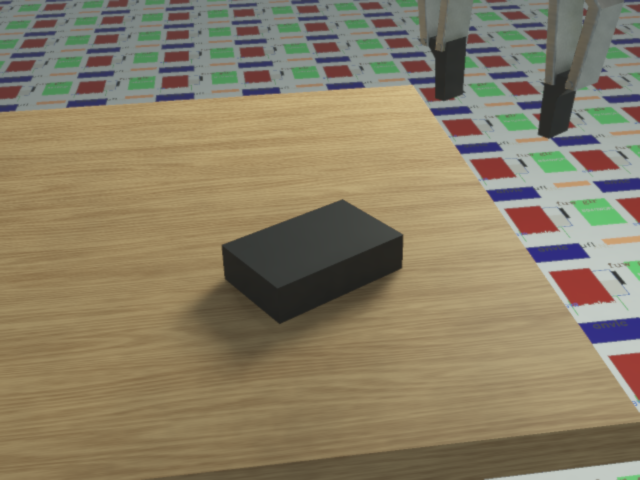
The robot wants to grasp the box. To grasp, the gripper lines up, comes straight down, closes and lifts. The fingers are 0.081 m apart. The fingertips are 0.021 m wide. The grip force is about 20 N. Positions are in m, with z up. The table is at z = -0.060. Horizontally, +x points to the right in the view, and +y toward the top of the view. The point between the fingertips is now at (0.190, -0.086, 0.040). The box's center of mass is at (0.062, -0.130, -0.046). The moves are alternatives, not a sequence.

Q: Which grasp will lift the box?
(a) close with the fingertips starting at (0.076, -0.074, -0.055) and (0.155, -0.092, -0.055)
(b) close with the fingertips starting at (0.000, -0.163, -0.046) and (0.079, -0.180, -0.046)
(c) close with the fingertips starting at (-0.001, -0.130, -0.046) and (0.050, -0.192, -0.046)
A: (c)

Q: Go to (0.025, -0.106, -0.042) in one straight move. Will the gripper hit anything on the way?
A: Yes.

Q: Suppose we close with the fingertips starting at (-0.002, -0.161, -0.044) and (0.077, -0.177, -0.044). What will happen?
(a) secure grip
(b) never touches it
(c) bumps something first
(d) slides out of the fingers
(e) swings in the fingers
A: d
